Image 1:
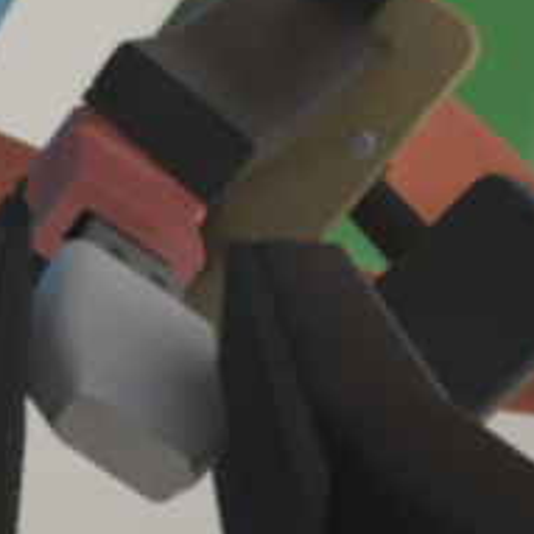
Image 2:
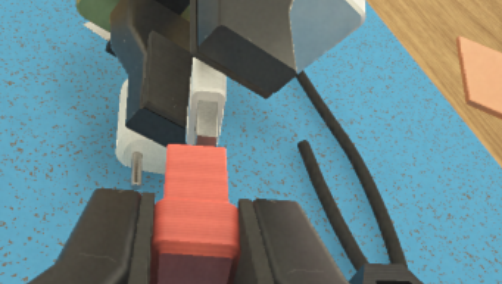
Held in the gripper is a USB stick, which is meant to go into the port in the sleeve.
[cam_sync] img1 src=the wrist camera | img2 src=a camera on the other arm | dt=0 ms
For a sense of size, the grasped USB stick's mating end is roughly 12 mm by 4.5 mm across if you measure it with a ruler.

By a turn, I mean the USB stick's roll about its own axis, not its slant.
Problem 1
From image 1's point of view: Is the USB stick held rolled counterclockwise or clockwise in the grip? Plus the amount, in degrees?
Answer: clockwise, 32.0°

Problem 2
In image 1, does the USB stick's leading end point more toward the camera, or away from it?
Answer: away
